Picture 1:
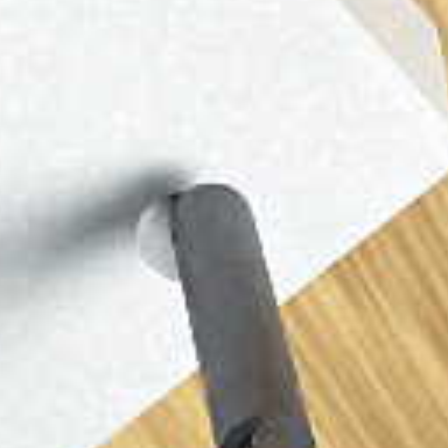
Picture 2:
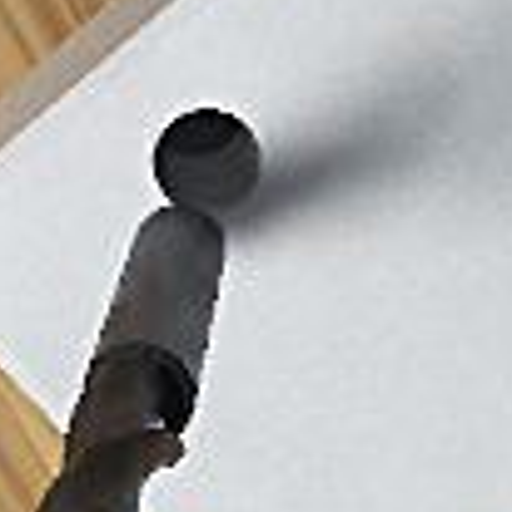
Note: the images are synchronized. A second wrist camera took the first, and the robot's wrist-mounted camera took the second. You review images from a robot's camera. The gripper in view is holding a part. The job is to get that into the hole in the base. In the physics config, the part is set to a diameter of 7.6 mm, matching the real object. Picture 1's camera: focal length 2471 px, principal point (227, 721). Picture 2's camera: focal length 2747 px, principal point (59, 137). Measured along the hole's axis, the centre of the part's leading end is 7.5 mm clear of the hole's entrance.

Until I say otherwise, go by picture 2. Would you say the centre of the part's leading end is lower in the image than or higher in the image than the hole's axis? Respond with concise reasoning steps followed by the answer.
Leading end at (180, 247), hole at (207, 161)
Gap along the axis ≈ 7.5 mm
Pushed straight in, it lands at (176, 225)
Its miss has a component of 63.9 px down in the image
Scale that way ≈ 11.67 px/mm
Offset = 63.9 / 11.67 = 5.5 mm
Final answer: Lower

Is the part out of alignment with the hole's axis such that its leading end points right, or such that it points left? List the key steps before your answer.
Leading end at (180, 247)
50 mm back along its center line: (127, 434)
If it were straight, that would be at (214, 440)
The difference has a component of 86.4 px left
At about 16.0 px/mm, that's 86.4 / 16.0 = 5.4 mm
Its rear end leans asin(5.4 / 50) = 6° that way, so its leading end points right
Final answer: Right
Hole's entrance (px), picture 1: (184, 237)
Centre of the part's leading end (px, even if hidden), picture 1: (210, 218)
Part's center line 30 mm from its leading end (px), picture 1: (249, 381)
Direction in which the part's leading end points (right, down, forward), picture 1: [-0.11, -0.60, 0.79]
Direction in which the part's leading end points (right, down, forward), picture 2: [0.11, -0.20, 0.97]
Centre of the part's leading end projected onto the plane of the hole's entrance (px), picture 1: (211, 183)

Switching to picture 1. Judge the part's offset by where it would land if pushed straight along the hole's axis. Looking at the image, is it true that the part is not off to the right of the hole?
No

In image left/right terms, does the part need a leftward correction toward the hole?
Yes
